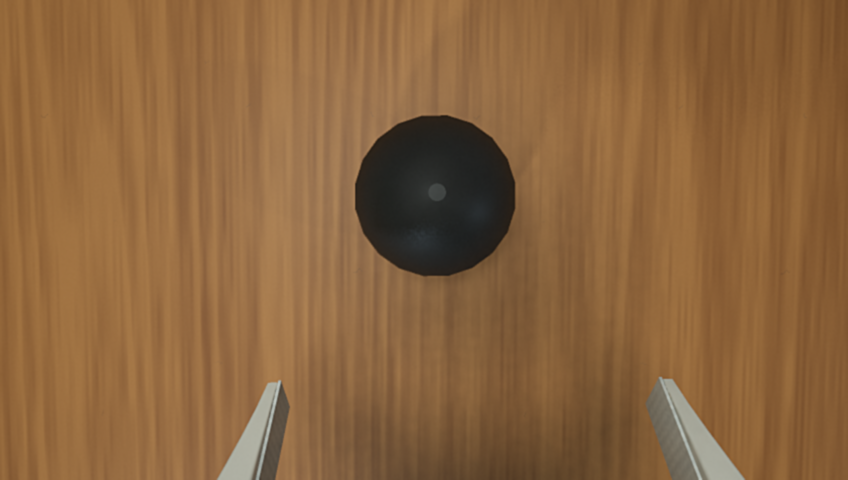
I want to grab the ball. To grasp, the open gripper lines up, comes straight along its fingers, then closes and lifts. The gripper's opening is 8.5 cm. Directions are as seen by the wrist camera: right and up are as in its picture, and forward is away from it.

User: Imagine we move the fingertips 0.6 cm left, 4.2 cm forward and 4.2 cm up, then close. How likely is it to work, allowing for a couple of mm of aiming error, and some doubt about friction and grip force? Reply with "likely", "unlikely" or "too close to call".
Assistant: too close to call

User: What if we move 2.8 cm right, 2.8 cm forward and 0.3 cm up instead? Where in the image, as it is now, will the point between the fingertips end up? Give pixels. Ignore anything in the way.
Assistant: (557, 352)

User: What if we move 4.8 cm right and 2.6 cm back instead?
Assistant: (744, 434)

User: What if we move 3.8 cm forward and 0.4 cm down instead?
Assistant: (458, 367)

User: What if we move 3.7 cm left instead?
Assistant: (310, 392)
